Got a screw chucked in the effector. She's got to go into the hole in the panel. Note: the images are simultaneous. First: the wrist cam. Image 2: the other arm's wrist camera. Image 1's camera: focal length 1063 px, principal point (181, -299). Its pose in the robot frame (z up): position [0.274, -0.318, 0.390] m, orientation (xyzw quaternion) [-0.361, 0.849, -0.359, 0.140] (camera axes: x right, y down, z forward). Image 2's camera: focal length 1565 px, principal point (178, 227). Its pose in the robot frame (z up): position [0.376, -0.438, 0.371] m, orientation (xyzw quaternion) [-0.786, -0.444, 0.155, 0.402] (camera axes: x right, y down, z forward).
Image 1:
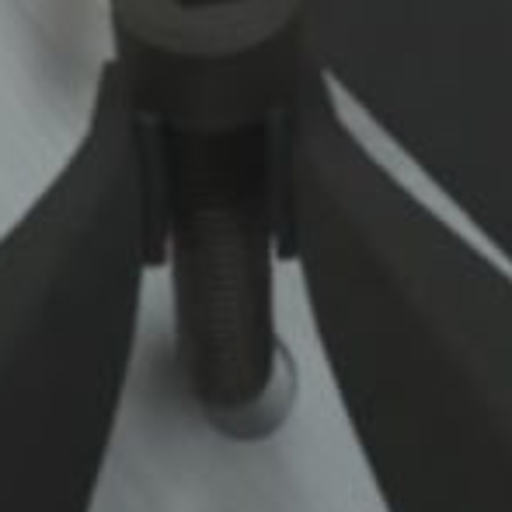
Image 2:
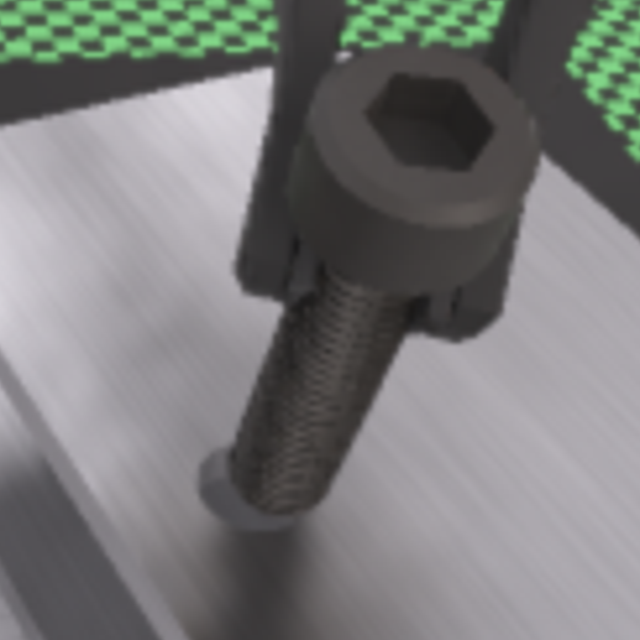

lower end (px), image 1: (226, 361)
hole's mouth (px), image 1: (244, 377)
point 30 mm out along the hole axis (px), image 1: (262, 301)
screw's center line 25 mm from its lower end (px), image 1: (219, 232)
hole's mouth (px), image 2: (253, 485)
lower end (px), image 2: (278, 472)
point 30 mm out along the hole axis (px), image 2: (295, 291)
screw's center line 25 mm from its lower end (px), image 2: (325, 363)
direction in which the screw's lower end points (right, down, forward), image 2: [-0.13, 0.56, 0.82]
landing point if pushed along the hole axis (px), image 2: (273, 495)
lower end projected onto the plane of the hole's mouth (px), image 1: (225, 370)
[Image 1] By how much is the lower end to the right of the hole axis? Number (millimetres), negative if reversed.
-2
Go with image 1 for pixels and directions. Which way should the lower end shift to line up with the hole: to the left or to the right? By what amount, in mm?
2 mm right
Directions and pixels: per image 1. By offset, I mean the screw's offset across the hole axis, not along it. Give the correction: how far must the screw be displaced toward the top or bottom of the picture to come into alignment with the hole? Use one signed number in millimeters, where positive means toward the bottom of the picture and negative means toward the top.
+1 mm
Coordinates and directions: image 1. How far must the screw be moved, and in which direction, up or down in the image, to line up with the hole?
1 mm down
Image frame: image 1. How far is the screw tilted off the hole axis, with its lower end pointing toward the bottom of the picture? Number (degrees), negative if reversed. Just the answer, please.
+16
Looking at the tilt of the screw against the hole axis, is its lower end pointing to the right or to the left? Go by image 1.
right
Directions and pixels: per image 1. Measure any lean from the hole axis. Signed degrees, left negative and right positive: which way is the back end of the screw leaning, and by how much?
-4°
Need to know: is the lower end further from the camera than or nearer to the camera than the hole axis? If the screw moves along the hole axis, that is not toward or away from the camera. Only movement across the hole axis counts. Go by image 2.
nearer
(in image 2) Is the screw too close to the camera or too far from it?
Too close
